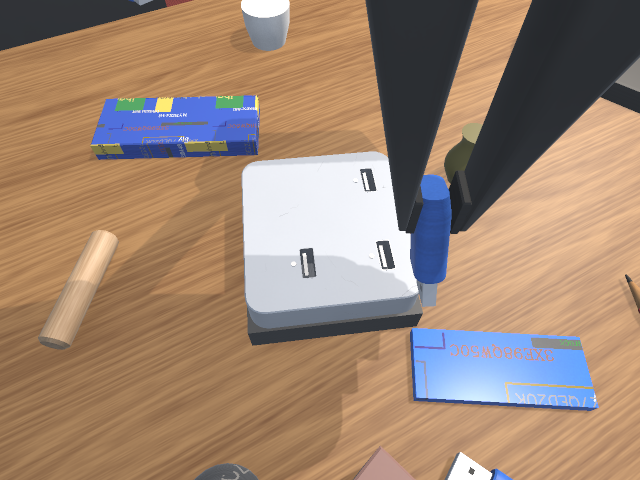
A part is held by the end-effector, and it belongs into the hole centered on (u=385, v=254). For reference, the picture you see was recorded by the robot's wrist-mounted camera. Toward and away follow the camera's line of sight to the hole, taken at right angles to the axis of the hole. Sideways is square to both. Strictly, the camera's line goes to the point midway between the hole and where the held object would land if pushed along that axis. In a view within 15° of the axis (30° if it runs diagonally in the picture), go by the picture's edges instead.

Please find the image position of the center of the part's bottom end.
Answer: (425,294)
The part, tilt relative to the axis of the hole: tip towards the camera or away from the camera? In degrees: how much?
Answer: 17 degrees towards
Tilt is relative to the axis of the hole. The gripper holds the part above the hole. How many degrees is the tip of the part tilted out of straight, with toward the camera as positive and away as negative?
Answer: +17°
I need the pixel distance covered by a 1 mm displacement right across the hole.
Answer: 2.6
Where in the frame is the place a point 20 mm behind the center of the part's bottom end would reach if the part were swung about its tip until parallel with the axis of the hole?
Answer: (439,265)
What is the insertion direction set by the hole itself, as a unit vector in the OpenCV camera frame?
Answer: [-0.02, 0.55, 0.84]
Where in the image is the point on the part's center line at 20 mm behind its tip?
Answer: (428,247)
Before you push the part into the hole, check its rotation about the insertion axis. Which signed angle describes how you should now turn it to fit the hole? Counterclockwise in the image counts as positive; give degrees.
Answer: +7°
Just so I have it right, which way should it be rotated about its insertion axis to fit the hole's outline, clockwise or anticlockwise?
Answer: Anticlockwise
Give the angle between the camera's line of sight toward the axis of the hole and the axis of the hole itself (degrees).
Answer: 31
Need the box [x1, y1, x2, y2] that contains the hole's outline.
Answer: [375, 240, 395, 269]
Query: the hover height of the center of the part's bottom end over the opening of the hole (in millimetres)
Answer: 9.7
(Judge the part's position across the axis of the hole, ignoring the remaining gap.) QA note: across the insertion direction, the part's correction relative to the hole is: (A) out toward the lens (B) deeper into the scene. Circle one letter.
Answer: B
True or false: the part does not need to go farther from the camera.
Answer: False
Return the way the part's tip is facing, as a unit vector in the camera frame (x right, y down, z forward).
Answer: [0.09, 0.81, 0.58]
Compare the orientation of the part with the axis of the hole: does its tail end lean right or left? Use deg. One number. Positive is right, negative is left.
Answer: -13
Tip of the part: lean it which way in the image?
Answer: Left
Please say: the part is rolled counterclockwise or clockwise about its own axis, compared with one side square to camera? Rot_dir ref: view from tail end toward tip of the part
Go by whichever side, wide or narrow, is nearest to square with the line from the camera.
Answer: Counterclockwise
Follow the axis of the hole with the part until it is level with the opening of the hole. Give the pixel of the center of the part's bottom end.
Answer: (420,305)
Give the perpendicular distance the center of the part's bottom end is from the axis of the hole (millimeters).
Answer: 23.6
